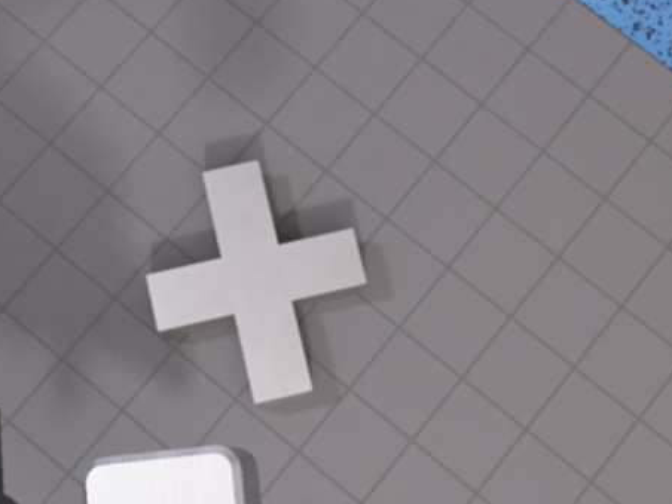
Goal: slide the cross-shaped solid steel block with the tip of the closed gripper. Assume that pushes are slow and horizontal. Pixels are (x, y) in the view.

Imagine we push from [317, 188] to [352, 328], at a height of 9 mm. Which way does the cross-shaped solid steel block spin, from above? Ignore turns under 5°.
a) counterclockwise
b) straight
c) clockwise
c
